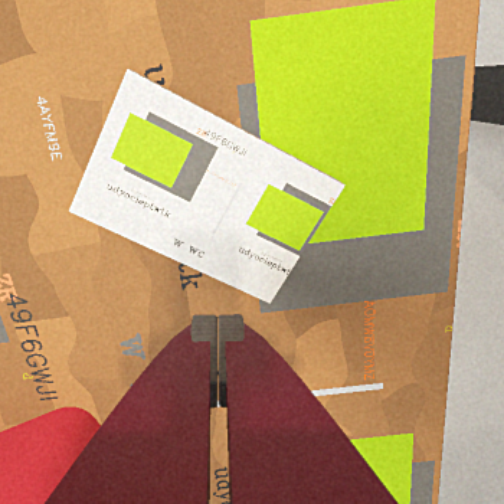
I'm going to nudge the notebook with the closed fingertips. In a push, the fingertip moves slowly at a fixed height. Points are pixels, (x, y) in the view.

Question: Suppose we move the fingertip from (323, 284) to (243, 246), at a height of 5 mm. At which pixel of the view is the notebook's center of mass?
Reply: (206, 195)

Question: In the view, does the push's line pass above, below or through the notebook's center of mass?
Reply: Below it

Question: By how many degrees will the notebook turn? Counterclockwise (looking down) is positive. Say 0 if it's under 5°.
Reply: -10
